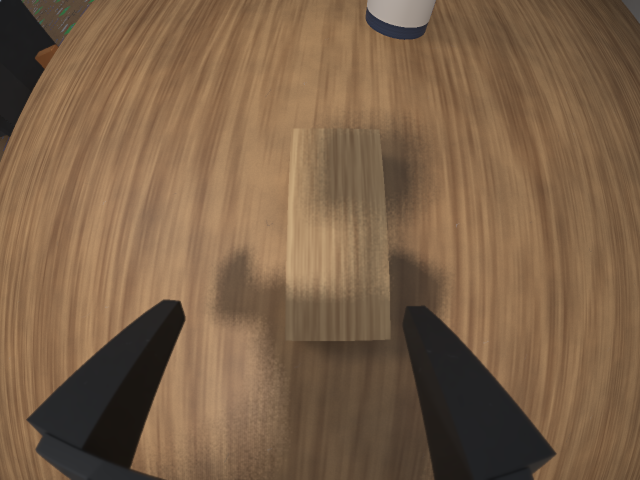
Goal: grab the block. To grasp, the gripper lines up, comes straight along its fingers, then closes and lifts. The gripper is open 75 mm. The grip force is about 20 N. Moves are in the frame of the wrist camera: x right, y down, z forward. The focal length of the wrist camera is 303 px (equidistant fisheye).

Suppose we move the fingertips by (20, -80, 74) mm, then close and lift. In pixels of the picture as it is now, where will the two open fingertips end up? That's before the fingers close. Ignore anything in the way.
(273, 143) and (401, 146)

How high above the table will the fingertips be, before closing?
25 mm

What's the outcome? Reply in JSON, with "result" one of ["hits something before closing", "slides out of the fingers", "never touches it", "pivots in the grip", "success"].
{"result": "success"}

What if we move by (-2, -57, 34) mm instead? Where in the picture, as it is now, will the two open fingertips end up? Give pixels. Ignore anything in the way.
(210, 167) and (377, 167)

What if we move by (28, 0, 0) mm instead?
(261, 313) and (478, 309)

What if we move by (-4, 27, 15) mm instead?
(195, 363) and (379, 371)

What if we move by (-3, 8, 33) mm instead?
(208, 310) and (376, 314)

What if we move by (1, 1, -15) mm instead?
(167, 323) and (421, 330)

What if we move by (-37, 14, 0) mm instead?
(108, 334) and (293, 355)

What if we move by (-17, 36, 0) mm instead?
(155, 394) and (351, 412)

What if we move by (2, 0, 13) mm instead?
(201, 302) and (398, 306)
